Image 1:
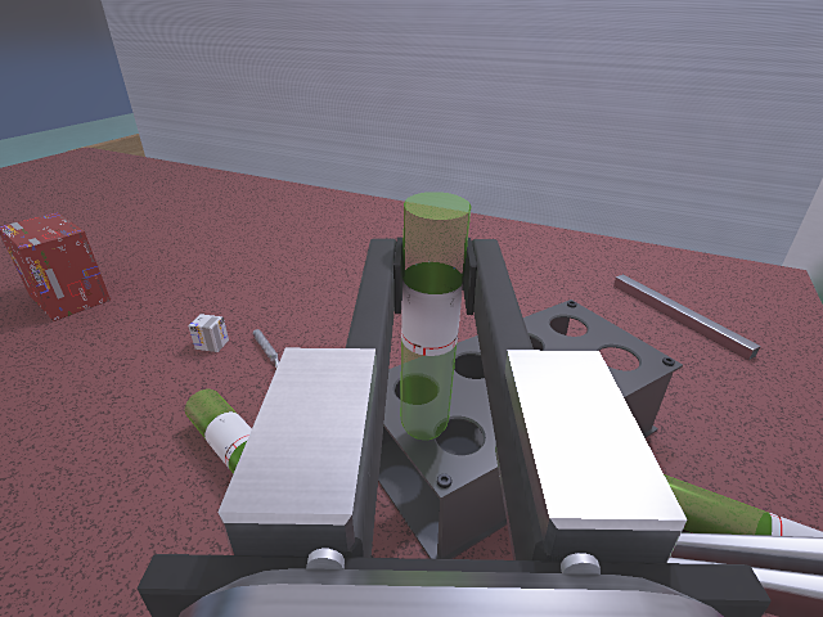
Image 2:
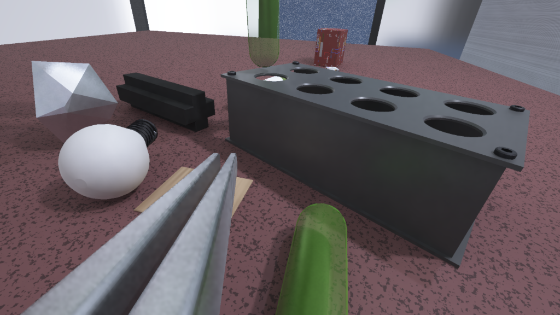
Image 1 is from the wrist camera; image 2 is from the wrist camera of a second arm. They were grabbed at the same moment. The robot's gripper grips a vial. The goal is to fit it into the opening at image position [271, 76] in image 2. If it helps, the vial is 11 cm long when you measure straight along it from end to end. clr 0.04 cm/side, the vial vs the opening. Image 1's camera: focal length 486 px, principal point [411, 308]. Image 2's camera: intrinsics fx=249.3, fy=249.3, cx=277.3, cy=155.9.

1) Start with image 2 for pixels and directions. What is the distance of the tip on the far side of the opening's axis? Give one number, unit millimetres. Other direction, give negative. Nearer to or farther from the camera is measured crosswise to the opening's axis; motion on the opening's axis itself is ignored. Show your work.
Image 2: tip at [264, 66], opening at [271, 76]
Image 1: tip at [423, 430], opening at [459, 434]
Let g be the gap along the axis, d the offset away from image 2's camera, and s the offset to the right in image 2
s ≈ -4.8 mm
In image 2 it looks 6.7 mm out along the axis: 0.98 g + 0.22 d = 6.7
In image 1 it looks -16.3 mm across the axis (right is positive): -1.0 d + 0.09 s = -16.3
Solving: g = 3.3 mm, d = 15.9 mm
Final answer: +15.9
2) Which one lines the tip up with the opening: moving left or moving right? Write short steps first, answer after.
Tip at [264, 66], opening at [271, 76]
Gap along the axis ≈ 3.3 mm
Pushed straight in, it lands at [264, 71]
Its miss has a component of 6.6 px left
Scale that way ≈ 1.39 px/mm
Offset = 6.6 / 1.39 = 4.7 mm
Final answer: Right
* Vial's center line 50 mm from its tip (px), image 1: [428, 347]
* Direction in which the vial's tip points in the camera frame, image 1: [-0.03, 0.81, 0.59]
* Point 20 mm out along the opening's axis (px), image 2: [272, 45]
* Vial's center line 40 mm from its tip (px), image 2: [262, 3]
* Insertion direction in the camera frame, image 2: [-0.05, 0.86, 0.51]
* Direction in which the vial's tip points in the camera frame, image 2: [0.01, 0.84, 0.54]
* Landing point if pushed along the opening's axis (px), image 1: [423, 436]
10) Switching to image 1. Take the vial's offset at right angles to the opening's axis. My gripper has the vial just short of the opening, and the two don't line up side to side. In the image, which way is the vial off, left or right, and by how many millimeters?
Left, 16.4 mm
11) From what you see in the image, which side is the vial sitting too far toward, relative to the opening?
The left
